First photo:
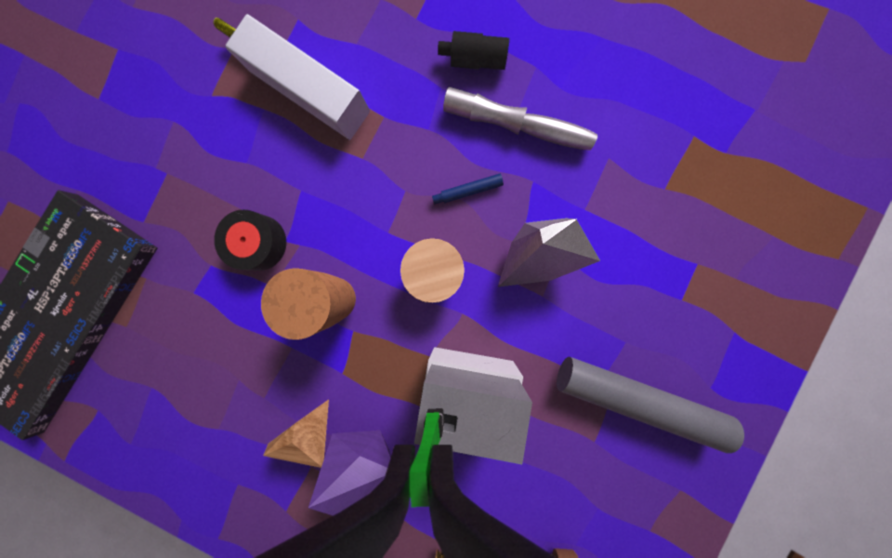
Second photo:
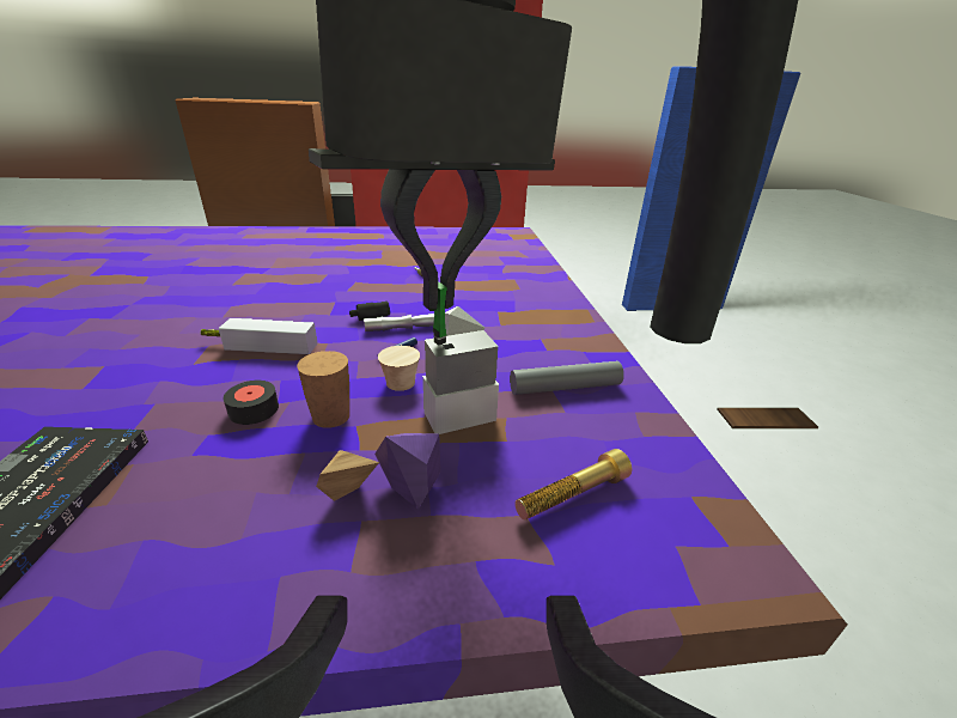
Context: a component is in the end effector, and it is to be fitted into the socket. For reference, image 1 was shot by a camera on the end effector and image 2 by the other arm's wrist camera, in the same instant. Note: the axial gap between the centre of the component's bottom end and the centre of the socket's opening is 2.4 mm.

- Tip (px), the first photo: (436, 416)
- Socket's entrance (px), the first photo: (448, 423)
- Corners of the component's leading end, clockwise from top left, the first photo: (427, 408), (443, 407), (444, 423), (428, 424)
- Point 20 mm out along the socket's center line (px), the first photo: (445, 449)
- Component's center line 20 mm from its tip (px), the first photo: (429, 445)
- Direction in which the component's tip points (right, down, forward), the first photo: [0.08, -0.05, 1.00]
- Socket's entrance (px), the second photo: (448, 346)
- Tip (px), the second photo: (439, 342)
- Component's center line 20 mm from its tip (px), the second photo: (439, 315)
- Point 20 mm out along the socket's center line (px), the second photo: (448, 318)
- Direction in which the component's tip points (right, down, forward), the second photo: [-0.04, 0.82, 0.57]
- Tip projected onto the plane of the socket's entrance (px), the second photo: (439, 345)
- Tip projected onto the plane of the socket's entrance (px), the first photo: (436, 413)
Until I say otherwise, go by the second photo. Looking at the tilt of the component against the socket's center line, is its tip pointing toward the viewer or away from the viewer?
Away
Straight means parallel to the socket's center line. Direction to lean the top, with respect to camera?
Away from the camera.
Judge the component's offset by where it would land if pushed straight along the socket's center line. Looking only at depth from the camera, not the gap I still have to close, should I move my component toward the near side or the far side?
Toward the near side.
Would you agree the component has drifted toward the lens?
No
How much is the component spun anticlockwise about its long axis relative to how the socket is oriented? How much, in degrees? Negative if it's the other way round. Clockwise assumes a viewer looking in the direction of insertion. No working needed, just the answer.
14
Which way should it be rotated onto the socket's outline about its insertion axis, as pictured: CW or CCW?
CW
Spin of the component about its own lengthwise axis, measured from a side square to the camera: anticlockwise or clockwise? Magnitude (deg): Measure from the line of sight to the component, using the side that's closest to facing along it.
Hard to tell from this view: somewhere between 19° anticlockwise and 77° anticlockwise. I'd look again from closer, or from another side.
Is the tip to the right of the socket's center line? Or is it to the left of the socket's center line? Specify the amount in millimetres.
6 mm left
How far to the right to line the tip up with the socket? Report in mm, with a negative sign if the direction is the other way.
6
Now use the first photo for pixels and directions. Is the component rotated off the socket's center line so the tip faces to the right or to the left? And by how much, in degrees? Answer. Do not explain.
1° right
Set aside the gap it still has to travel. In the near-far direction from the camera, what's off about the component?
It's too near the camera.
